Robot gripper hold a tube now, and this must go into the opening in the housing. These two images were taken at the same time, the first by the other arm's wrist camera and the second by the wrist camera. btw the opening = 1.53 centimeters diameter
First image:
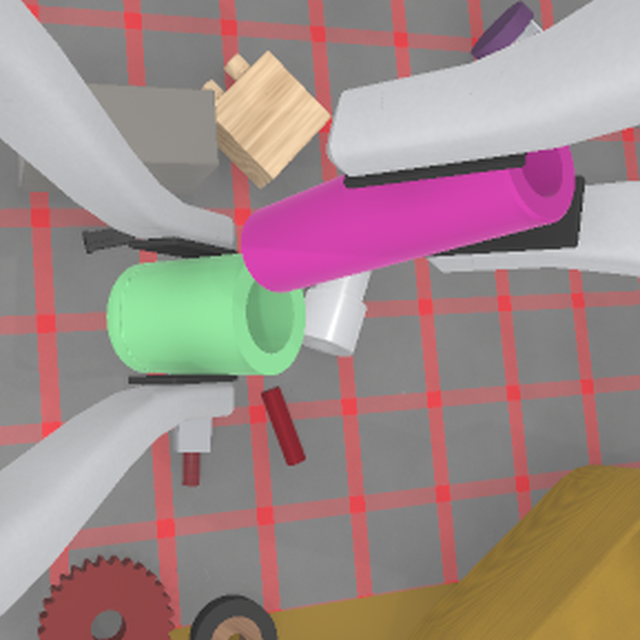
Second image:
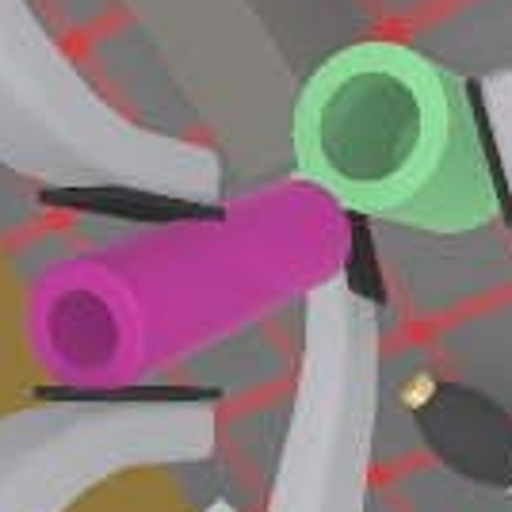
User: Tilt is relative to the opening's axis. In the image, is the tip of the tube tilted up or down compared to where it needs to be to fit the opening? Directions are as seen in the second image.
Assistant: up

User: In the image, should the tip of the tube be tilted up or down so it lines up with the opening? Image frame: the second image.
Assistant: down

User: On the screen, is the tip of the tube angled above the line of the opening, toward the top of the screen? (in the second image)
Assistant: Yes

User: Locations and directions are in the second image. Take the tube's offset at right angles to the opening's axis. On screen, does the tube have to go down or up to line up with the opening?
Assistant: Up

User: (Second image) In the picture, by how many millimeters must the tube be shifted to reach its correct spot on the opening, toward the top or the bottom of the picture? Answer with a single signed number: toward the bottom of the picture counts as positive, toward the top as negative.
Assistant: -16.3 mm

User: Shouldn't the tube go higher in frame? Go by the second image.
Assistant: Yes
